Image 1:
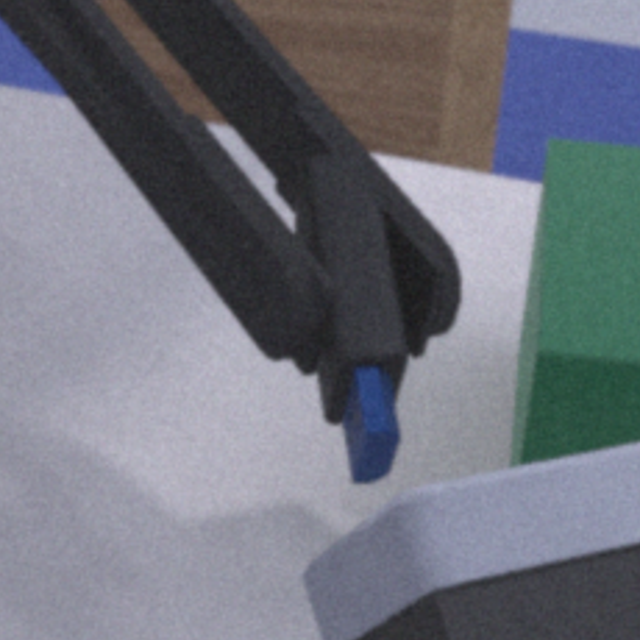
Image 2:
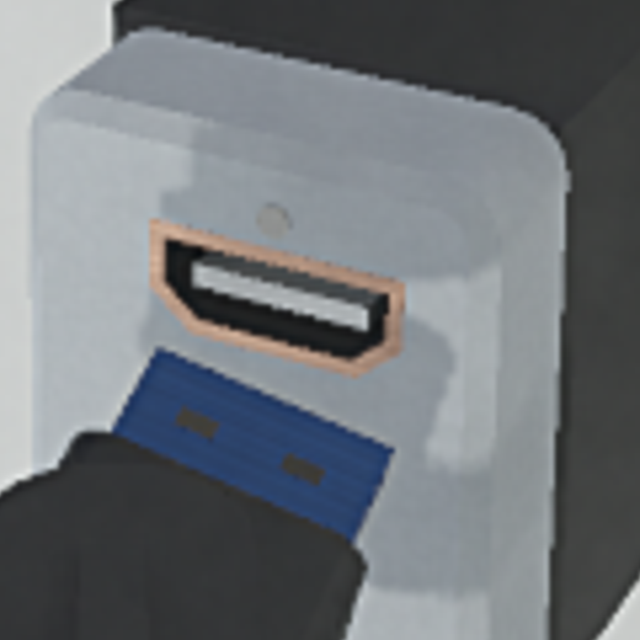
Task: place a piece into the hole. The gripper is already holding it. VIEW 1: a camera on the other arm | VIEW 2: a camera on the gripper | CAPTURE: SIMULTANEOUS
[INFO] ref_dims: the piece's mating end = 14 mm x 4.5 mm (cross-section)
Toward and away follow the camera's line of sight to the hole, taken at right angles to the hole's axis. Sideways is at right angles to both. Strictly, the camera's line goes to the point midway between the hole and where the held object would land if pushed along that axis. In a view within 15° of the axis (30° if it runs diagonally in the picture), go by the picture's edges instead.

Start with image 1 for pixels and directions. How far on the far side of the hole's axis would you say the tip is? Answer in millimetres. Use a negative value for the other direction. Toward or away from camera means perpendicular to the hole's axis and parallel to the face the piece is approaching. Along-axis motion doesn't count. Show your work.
Image 1: tip at (377, 459), hole at (406, 522)
Image 2: tip at (268, 421), hole at (273, 302)
Let g be the gap along the axis, d the offset away from image 1's camera, and s the offset to the right in image 1
s ≈ -0.8 mm
In image 1 it looks 8.4 mm out along the axis: 0.98 g - 0.2 d = 8.4
In image 2 it looks 4.4 mm across the axis (down is positive): 0.99 d + 0.13 s = 4.4
Solving: g = 9.5 mm, d = 4.5 mm
Final answer: 4.5
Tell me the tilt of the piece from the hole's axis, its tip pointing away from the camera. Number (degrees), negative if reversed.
-12
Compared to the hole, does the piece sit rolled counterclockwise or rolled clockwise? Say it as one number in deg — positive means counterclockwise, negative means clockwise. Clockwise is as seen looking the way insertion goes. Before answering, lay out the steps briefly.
Across its tip, its midline runs from (359, 460) to (396, 457)
Matched to the hole, that would run from (360, 458) to (394, 460)
So it's rolled about 16° clockwise
Final answer: -16
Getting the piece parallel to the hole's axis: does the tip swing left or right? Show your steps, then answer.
Tip at (377, 459)
30 mm back along its center line: (340, 249)
If it were straight, that would be at (302, 238)
The difference has a component of 32.1 px right
At about 7.97 px/mm, that's 32.1 / 7.97 = 4.0 mm
Its rear end leans asin(4.0 / 30) = 8° that way, so its tip points left
Final answer: right
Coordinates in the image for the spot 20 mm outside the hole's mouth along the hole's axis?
(353, 367)
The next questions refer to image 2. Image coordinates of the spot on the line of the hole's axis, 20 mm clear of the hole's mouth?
(106, 464)
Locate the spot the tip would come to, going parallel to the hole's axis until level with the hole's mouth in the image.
(341, 346)
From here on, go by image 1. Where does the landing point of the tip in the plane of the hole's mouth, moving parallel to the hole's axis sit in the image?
(402, 532)
